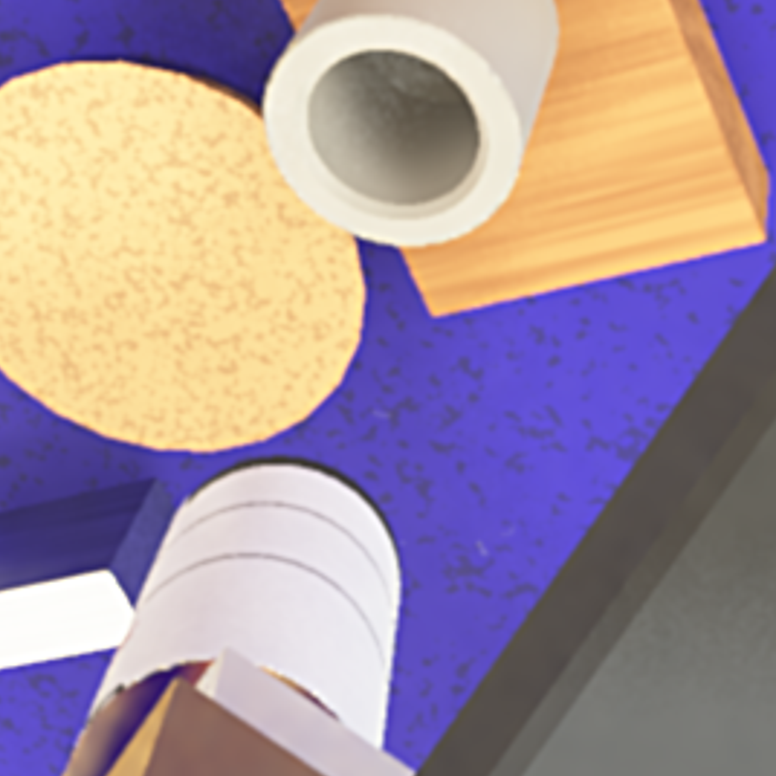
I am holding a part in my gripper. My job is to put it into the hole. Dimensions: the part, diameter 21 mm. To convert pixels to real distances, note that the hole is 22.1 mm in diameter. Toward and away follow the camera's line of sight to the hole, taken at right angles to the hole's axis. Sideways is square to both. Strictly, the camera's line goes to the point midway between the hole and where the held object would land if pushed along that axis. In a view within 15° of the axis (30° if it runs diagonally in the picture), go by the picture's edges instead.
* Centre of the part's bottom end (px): [281, 570]
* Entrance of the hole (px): [389, 134]
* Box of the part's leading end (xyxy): [162, 453, 400, 686]
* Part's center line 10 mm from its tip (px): [265, 628]
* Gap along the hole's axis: 62.7 mm
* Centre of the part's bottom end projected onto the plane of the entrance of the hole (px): [438, 181]
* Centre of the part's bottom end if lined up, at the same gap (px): [212, 507]
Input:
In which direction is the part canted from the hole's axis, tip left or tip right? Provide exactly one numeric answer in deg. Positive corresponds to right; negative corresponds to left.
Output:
-3
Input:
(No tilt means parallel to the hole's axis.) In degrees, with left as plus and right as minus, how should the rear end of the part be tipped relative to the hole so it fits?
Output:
+3°
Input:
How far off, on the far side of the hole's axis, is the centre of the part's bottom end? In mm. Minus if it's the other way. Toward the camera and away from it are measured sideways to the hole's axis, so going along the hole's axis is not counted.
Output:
3.4
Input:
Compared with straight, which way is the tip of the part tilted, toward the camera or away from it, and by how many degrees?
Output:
Away from the camera, 22°
